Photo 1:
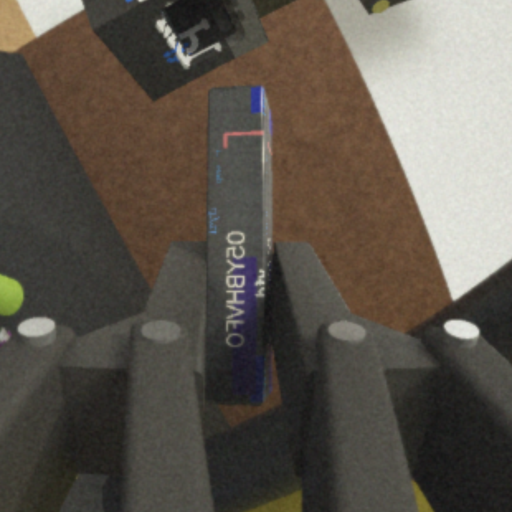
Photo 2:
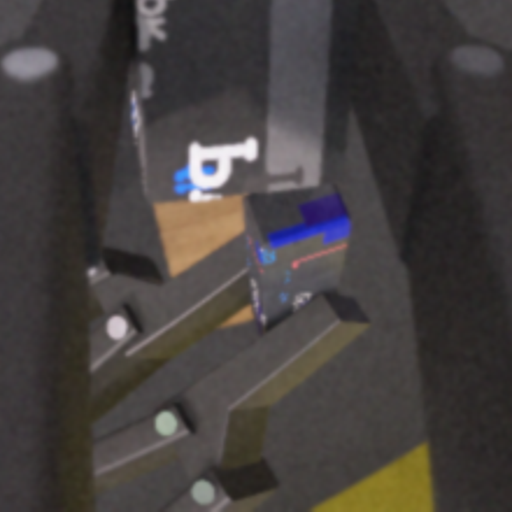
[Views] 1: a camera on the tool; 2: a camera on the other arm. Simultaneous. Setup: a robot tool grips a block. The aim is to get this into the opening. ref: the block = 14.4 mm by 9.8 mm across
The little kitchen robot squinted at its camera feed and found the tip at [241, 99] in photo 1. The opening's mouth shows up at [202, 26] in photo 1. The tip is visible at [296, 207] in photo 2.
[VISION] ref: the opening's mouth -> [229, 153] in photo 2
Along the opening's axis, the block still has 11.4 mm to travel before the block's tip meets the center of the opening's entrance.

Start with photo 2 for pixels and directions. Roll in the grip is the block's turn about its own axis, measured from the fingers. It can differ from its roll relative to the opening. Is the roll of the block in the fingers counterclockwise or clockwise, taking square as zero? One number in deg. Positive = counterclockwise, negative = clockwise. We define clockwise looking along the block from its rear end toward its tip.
11.2

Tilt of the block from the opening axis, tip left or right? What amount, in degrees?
2.0° left

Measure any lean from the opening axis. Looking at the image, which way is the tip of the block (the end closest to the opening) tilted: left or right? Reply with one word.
left

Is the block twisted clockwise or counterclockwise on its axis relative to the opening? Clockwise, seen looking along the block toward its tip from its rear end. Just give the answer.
clockwise

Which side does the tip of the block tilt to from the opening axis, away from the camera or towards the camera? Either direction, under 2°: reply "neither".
towards

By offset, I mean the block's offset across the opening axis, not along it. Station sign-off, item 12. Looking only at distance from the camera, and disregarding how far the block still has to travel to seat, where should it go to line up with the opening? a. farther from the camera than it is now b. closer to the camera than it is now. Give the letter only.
b

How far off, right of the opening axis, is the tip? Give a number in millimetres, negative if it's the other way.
9.9
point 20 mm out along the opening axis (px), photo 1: [245, 106]
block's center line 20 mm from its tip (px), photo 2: [293, 258]
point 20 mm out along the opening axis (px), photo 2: [228, 260]
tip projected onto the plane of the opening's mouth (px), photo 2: [300, 144]
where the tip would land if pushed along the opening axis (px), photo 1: [218, 57]

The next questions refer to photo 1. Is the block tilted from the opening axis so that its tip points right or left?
right

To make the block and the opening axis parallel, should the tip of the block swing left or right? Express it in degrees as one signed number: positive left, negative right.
24.8

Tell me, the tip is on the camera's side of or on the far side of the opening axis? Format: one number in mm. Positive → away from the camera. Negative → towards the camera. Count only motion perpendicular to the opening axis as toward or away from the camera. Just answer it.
10.3

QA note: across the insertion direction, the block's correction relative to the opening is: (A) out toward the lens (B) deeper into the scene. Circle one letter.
A
